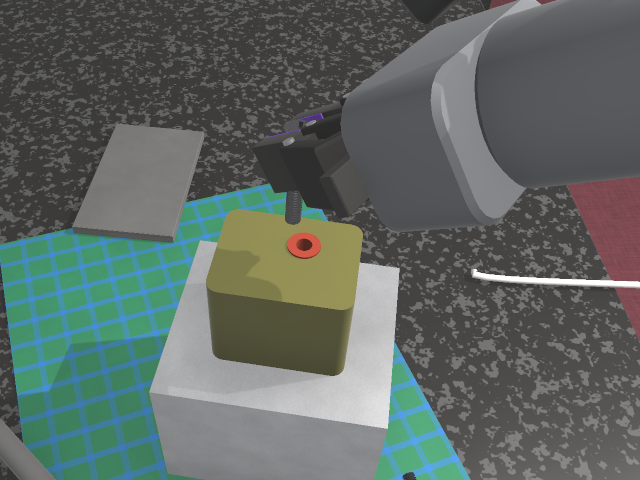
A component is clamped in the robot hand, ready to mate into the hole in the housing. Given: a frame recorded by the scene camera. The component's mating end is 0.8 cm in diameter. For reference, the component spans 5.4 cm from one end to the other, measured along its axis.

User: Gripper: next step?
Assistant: Swing the component's back end 3° nearer to the camera, pivoting on its leading end. Shift the component 6.3 mm to the right and 3.9 mm further from the camera. Then push it straight in.
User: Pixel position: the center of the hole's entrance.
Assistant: (304, 244)
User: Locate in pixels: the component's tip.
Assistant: (292, 219)
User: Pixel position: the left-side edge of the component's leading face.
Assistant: (284, 219)
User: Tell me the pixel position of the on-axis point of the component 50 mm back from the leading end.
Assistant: (299, 136)
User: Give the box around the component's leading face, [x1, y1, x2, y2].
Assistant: [284, 214, 300, 225]
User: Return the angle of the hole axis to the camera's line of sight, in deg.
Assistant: 42°
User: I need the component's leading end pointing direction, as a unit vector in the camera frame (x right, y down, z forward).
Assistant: [-0.07, 0.70, 0.71]
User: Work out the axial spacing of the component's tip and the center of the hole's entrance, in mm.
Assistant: 22.0 mm
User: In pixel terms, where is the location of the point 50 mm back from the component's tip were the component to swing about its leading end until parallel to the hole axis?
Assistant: (296, 139)
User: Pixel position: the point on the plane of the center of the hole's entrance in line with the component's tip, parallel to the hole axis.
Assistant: (291, 249)
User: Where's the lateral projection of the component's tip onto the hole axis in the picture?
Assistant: (306, 214)
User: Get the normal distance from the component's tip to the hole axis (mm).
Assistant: 7.4 mm
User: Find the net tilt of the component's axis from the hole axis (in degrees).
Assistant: 3°
